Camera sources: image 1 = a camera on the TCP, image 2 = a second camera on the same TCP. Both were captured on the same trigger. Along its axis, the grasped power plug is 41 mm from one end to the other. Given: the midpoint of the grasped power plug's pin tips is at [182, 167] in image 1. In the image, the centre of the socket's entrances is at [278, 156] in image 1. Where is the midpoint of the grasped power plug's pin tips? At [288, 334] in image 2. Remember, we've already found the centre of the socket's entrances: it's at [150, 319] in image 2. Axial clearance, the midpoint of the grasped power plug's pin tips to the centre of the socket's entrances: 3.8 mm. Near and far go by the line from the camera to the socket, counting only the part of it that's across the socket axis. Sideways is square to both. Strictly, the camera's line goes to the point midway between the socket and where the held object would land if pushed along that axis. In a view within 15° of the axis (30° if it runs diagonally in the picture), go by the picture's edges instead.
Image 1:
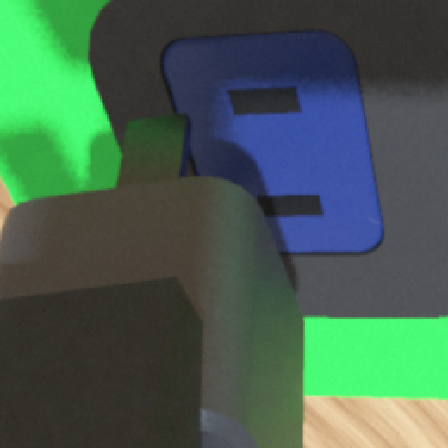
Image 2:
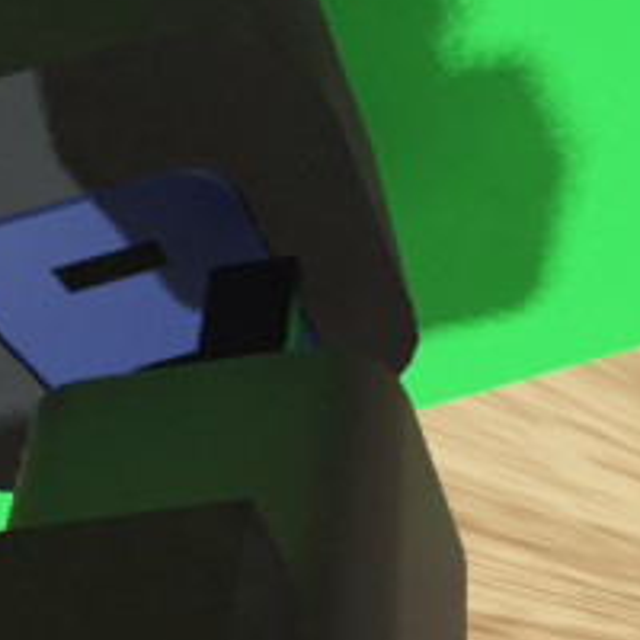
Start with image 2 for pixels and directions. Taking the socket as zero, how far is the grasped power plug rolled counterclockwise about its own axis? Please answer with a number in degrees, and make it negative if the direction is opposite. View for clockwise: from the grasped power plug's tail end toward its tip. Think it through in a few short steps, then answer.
Across its tip, its midline runs from [247, 340] to [328, 328]
Matched to the socket, that would run from [247, 340] to [328, 328]
So it's rolled about 0°
So: 0
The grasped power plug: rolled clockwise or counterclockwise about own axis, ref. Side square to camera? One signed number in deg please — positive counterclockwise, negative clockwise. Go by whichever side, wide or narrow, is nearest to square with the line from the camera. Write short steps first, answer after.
Across its tip, its midline runs from [247, 340] to [328, 328]
Square to the camera, that would run from [244, 326] to [330, 342]
So it's rolled about 24° counterclockwise
So: 24
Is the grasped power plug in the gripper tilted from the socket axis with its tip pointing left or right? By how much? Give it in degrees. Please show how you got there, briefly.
Tip at [288, 334]
10 mm back along its center line: [277, 432]
If it were straight, that would be at [312, 448]
The difference has a component of 32.9 px left
At about 14.15 px/mm, that's 32.9 / 14.15 = 2.3 mm
Its tail end leans asin(2.3 / 10) = 13° that way, so its tip points right
So: 13° right
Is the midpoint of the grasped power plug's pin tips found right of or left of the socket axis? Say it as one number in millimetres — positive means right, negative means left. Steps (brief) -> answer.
Tip at [288, 334], socket at [150, 319]
Gap along the axis ≈ 3.8 mm
Pushed straight in, it lands at [278, 292]
Its miss has a component of 131.3 px right
Scale that way ≈ 13.58 px/mm
Offset = 131.3 / 13.58 = 9.7 mm
So: 9.7
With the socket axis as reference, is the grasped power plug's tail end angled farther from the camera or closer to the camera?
closer
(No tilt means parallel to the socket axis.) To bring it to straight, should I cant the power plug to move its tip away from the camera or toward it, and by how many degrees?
Tip toward the camera, 11°
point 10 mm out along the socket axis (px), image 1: [252, 204]
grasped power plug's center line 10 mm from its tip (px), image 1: [174, 234]
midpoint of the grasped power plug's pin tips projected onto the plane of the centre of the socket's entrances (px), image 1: [194, 149]
